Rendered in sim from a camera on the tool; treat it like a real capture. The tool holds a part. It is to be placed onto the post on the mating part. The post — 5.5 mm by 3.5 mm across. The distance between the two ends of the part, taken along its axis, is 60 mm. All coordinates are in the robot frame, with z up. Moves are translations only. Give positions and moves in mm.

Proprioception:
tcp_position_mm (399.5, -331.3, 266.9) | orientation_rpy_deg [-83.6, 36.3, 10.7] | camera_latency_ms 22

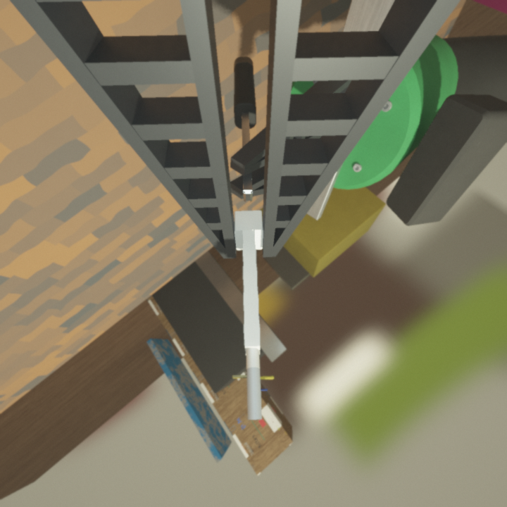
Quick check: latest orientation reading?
[-83.6, 36.3, 10.7]
